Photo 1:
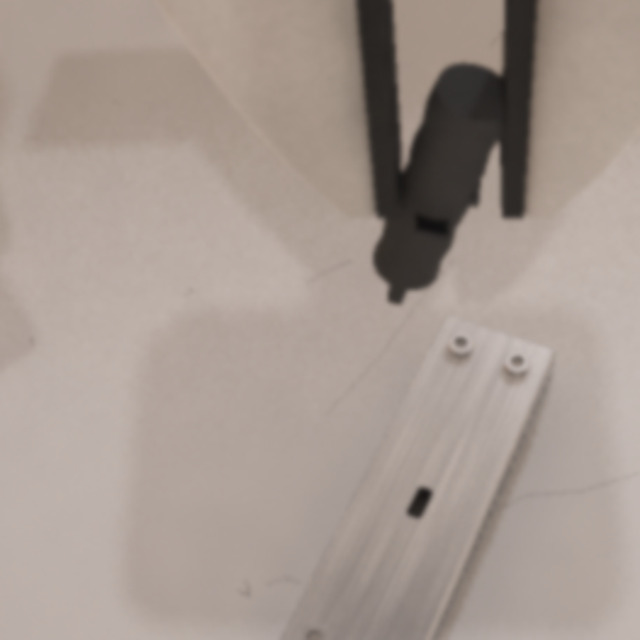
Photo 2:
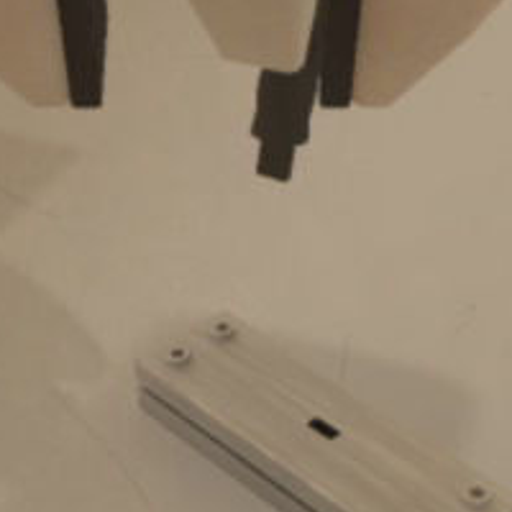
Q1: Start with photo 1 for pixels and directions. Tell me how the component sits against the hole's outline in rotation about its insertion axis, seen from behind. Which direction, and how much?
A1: Counterclockwise, 19 degrees
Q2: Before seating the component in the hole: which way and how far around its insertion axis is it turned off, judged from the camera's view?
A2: counterclockwise 19°
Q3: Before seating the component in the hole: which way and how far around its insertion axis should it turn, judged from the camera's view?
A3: clockwise 19°
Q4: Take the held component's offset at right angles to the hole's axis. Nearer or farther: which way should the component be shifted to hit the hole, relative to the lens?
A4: Nearer
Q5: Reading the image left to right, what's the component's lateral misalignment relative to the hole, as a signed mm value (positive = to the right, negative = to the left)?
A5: -0.9 mm
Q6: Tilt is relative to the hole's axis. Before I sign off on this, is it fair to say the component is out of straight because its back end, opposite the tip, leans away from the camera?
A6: No
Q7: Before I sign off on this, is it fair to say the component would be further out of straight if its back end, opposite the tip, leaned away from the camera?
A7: No
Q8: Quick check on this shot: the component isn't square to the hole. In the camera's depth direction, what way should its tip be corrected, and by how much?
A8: Toward the camera, 6°
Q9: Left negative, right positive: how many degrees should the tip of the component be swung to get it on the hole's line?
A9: 14°
